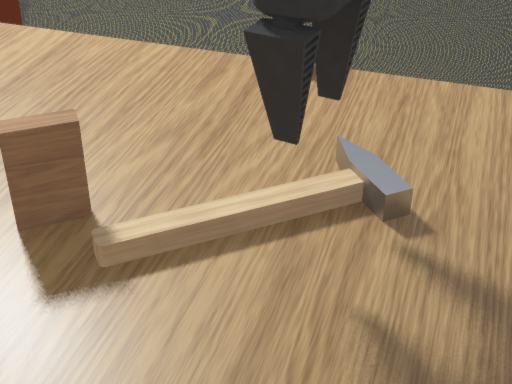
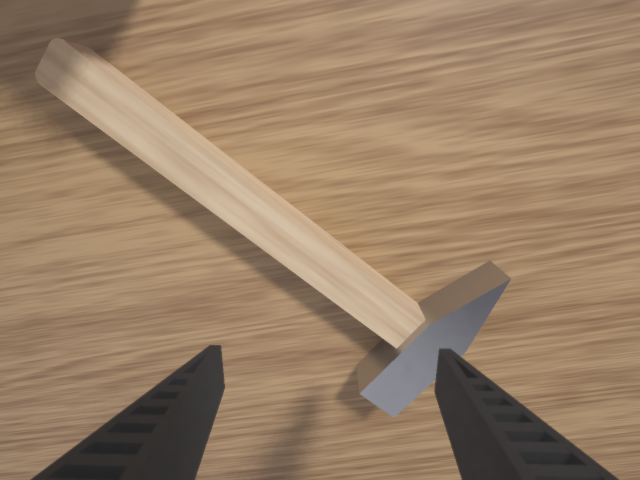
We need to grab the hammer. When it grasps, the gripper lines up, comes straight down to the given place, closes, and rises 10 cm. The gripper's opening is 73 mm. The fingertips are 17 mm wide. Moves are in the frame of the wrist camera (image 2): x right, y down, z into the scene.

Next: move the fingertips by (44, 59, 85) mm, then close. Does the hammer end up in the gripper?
No.
